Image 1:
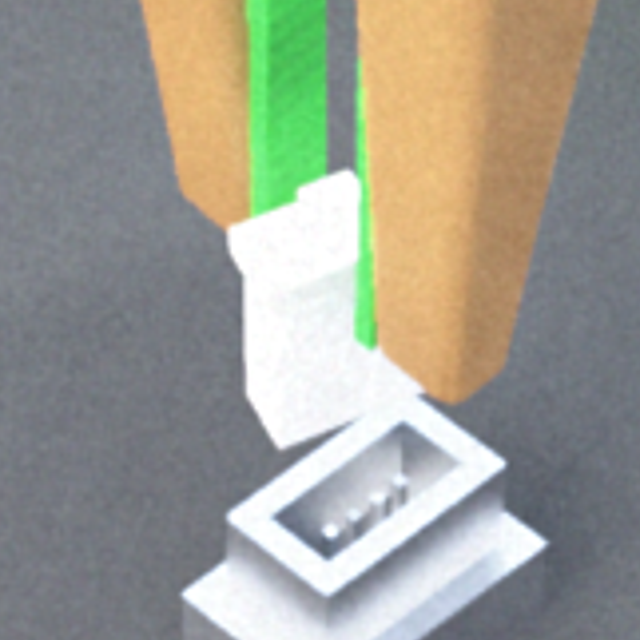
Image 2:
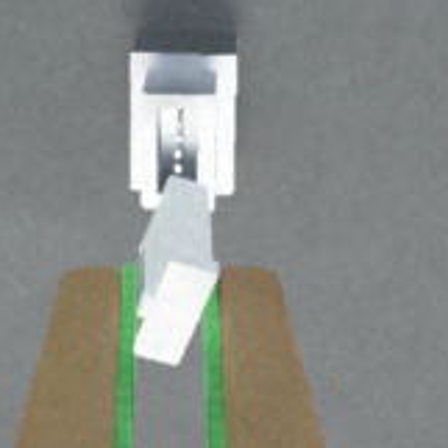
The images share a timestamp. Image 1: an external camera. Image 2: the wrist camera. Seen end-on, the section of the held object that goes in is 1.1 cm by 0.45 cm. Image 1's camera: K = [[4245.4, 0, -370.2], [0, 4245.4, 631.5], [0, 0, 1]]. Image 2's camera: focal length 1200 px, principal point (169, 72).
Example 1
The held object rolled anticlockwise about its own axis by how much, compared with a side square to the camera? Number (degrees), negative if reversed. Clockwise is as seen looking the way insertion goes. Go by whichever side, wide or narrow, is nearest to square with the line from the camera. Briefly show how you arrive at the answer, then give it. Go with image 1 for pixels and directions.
Across its tip, its midline runs from (264, 423) to (431, 357)
Square to the camera, that would run from (255, 389) to (441, 391)
So it's rolled about 26° anticlockwise
Answer: 26
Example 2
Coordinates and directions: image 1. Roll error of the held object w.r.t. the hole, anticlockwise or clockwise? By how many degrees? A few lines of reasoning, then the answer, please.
Across its tip, its midline runs from (264, 423) to (431, 357)
Matched to the hole, that would run from (281, 443) to (413, 337)
So it's rolled about 19° clockwise
Answer: 19 degrees clockwise
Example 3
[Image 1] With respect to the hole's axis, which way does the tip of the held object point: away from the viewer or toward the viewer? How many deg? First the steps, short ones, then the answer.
If it were straight, the held object would be seen about 42° from end-on
It's seen about 35° from end-on
Its rear end leans 42 - 35 = 7° toward the viewer, so its tip points away from the viewer
Answer: 7 degrees away
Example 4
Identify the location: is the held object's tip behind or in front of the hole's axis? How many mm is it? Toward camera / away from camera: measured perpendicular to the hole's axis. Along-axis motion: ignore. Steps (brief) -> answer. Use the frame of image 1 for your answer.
Image 1: tip at (348, 390), hole at (366, 490)
Image 2: tip at (173, 216), hole at (177, 152)
Let g be the gap along the axis, d the offset away from image 1's camera, and s the offset to the right in image 1
s ≈ -1.2 mm
In image 1 it looks 6.0 mm out along the axis: 0.66 g + 0.75 d = 6.0
In image 2 it looks 7.2 mm out along the axis: 0.47 g - 0.54 d - 0.7 s = 7.2
Solving: g = 11.3 mm, d = -1.9 mm
Answer: 1.9 mm in front
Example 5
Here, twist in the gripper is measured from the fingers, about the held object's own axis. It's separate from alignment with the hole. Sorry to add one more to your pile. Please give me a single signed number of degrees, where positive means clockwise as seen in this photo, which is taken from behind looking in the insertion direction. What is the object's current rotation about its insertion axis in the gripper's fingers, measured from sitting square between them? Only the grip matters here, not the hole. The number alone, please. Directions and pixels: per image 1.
19
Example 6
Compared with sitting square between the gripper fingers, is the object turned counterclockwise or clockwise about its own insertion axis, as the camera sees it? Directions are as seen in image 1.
Clockwise
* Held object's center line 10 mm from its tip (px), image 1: (349, 290)
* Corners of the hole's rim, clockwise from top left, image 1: (267, 517), (403, 418), (464, 463), (327, 563)
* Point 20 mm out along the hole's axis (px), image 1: (372, 265)
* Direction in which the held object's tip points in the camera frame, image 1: [0.13, 0.53, 0.84]
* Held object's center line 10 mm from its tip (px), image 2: (173, 273)
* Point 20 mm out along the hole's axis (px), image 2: (162, 241)
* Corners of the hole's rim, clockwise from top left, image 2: (155, 107), (200, 109), (198, 196), (155, 194)
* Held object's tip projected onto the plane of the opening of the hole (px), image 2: (180, 169)
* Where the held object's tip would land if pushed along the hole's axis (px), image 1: (345, 512)
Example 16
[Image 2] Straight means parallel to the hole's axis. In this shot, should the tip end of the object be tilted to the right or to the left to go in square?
It should be tilted to the right.
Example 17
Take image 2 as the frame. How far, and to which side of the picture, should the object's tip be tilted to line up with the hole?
6° to the right
